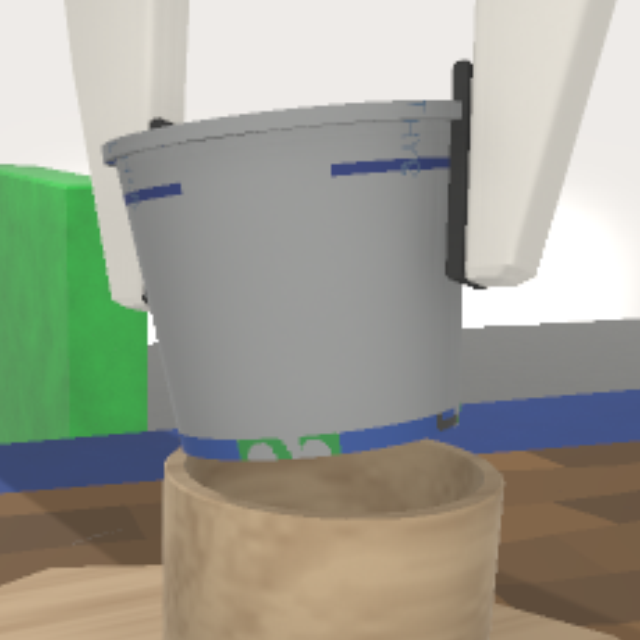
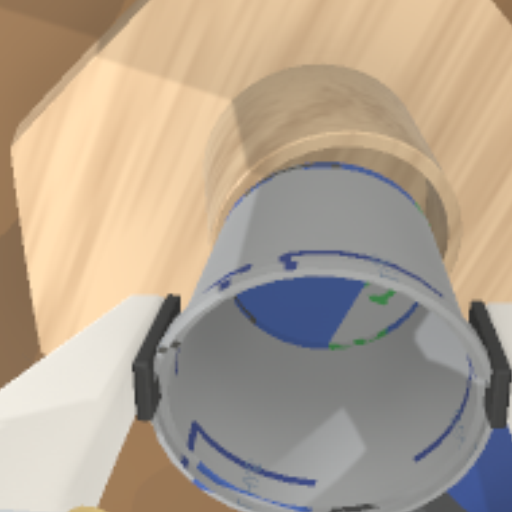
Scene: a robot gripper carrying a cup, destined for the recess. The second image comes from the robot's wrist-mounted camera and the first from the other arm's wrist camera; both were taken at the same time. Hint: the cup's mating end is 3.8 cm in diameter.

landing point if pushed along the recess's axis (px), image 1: (318, 461)

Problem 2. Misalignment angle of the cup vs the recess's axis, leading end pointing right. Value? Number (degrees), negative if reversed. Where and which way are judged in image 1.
8
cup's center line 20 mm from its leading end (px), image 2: (324, 328)

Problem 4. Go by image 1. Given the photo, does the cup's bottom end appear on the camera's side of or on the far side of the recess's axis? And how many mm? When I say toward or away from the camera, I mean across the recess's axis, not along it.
2.1 mm to the far side

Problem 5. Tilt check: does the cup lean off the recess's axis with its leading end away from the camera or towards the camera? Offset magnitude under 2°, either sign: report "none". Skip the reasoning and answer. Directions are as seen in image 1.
towards

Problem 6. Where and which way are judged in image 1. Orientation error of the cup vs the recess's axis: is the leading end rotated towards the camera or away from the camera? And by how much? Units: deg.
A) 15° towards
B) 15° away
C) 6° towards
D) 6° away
C
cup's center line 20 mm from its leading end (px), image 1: (305, 285)
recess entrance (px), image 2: (338, 248)
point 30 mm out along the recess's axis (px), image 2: (371, 353)
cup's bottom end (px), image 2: (326, 258)
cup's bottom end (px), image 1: (320, 433)
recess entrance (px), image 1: (333, 466)
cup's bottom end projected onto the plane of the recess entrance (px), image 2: (323, 246)
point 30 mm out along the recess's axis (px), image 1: (345, 242)

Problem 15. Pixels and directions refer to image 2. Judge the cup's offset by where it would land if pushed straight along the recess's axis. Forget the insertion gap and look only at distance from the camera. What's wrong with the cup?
Too close to the camera.

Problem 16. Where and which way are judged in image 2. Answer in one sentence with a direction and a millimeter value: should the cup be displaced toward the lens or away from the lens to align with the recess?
It should be displaced 1.4 mm away from the lens.

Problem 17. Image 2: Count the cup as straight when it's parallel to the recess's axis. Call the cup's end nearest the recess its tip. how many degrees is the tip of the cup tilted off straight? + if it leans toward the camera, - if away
-3°

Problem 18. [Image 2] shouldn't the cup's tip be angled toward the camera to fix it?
yes
